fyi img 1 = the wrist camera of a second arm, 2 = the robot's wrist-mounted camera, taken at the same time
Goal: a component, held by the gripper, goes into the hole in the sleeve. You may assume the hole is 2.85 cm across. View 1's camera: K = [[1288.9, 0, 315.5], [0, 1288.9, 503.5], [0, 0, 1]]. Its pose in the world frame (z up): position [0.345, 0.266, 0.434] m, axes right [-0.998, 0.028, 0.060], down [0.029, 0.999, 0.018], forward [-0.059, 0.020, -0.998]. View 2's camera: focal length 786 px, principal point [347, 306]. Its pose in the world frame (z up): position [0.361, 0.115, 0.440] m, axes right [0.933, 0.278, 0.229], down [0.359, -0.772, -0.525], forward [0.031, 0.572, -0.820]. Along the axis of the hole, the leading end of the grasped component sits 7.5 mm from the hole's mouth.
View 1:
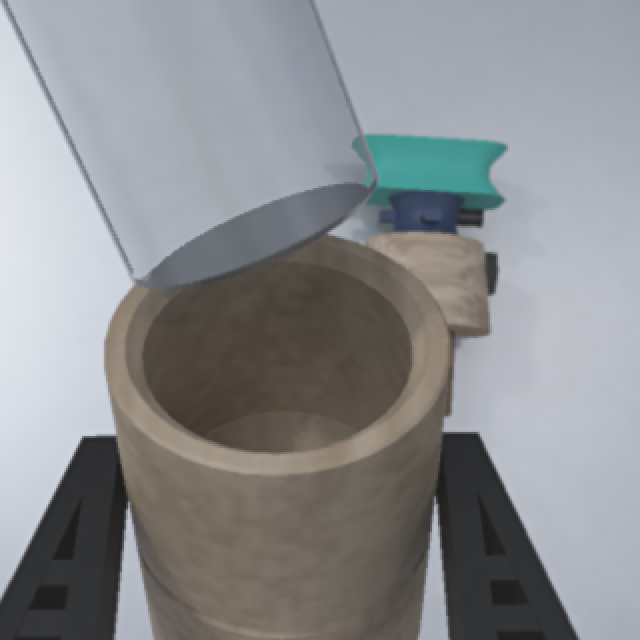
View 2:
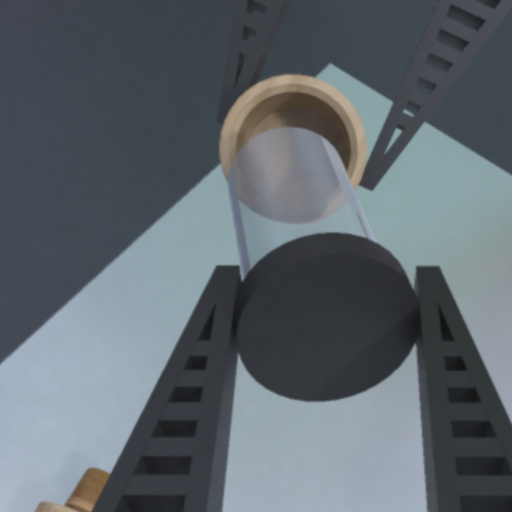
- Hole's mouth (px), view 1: [277, 339]
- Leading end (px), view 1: [257, 234]
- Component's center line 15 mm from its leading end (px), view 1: [199, 95]
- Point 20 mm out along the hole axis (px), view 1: [272, 182]
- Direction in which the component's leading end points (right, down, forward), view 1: [0.37, 0.83, 0.42]
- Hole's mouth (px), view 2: [293, 149]
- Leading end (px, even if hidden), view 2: [286, 180]
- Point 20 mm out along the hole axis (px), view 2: [289, 140]
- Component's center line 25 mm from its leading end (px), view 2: [301, 233]
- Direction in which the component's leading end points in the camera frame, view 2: [-0.19, -0.58, 0.79]
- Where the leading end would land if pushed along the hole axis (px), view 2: [287, 181]
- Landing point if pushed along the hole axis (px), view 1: [260, 289]

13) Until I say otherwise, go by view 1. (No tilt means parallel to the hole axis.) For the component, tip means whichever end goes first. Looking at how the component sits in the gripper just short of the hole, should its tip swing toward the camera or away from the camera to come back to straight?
Its tip should swing 25° away from the camera.

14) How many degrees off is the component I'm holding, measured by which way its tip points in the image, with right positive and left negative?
20°

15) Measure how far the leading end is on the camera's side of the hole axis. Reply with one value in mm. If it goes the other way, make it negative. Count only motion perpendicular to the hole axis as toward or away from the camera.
-7.8

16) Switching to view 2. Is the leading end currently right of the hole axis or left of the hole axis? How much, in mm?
1.4 mm left

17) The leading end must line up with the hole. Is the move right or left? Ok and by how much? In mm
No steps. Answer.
1.4 mm right
